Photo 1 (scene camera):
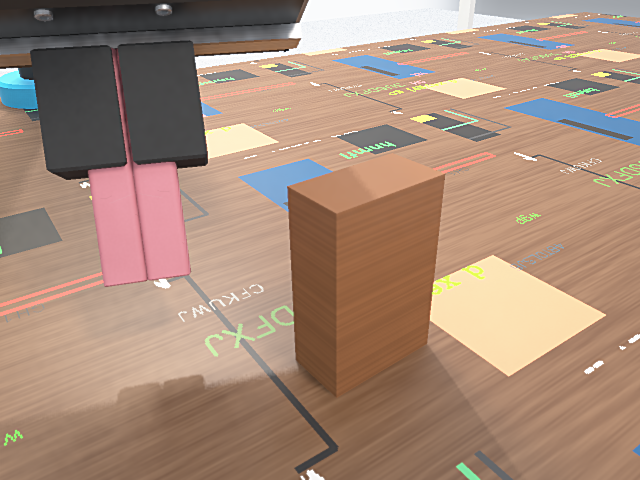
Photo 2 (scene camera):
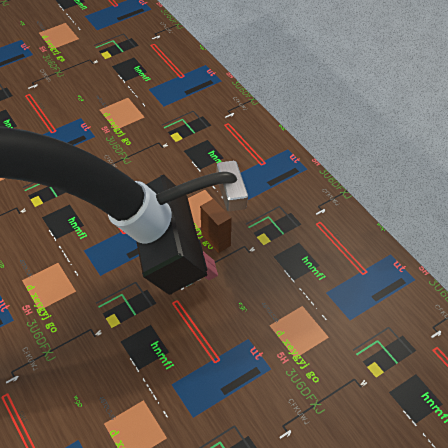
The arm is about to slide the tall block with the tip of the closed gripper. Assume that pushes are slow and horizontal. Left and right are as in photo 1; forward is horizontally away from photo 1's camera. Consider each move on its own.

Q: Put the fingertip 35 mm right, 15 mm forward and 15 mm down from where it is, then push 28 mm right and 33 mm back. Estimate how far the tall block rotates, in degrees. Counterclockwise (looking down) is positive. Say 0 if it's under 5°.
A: 31

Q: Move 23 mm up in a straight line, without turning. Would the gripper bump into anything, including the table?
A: No

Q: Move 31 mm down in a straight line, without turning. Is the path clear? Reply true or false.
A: false
